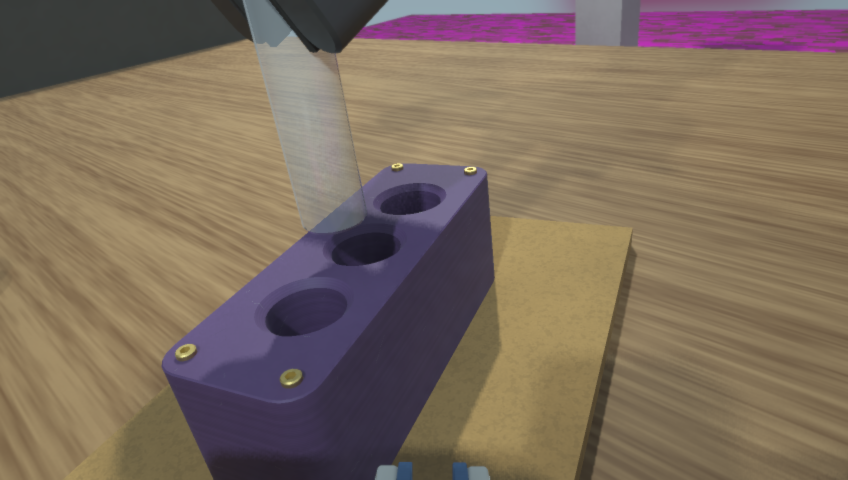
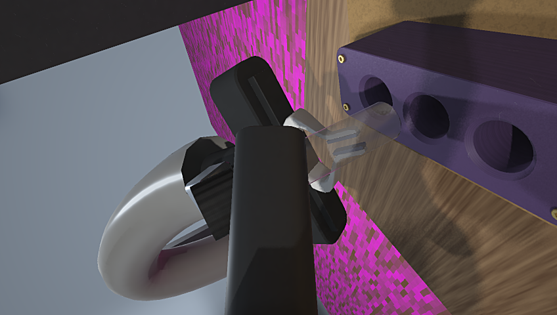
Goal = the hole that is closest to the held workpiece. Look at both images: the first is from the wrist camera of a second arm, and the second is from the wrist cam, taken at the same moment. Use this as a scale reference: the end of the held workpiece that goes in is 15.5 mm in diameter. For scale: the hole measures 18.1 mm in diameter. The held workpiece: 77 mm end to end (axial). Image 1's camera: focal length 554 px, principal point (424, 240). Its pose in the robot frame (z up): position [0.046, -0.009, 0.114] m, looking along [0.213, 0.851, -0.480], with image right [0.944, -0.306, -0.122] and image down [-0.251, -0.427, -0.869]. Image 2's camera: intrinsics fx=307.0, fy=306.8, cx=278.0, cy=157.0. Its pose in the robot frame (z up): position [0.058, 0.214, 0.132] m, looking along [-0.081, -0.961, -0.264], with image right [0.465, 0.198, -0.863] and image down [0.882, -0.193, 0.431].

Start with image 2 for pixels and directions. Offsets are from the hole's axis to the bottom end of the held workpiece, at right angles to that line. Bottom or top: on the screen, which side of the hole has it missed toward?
top

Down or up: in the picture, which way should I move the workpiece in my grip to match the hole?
down

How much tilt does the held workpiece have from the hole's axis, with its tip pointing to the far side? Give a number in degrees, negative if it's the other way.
0.0

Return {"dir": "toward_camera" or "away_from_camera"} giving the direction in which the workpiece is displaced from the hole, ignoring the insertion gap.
{"dir": "away_from_camera"}

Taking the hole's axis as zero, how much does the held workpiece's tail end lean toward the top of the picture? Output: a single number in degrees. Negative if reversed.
0.3

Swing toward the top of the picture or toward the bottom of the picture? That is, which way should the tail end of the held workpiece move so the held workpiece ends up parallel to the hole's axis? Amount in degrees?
0.3 degrees down

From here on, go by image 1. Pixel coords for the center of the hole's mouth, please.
(364, 243)

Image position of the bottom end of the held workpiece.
(335, 220)

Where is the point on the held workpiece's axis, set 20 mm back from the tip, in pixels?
(316, 140)

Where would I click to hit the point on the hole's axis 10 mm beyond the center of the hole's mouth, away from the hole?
(357, 208)

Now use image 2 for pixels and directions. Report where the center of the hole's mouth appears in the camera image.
(424, 119)

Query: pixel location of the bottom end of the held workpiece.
(387, 119)

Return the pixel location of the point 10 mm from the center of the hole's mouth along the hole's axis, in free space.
(404, 129)

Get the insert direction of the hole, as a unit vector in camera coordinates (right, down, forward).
[0.86, -0.43, 0.26]

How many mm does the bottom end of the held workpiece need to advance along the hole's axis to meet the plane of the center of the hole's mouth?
10.6 mm

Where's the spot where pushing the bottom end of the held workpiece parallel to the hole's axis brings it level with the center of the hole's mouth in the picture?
(408, 109)

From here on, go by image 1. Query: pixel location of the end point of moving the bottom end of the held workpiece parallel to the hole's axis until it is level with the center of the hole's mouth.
(344, 258)

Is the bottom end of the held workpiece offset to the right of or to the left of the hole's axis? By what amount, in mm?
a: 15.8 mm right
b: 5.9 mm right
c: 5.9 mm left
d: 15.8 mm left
c
